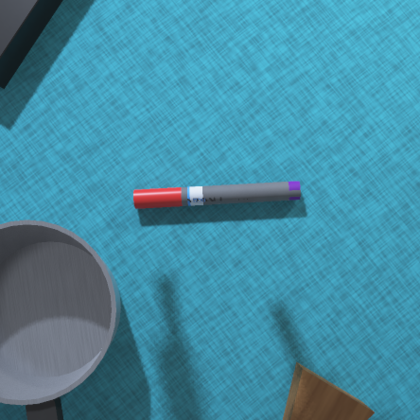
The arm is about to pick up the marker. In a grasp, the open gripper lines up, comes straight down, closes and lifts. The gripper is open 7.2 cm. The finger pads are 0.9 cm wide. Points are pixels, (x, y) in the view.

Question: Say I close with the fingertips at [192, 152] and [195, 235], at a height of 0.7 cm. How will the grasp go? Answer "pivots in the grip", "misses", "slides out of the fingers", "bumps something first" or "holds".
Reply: holds
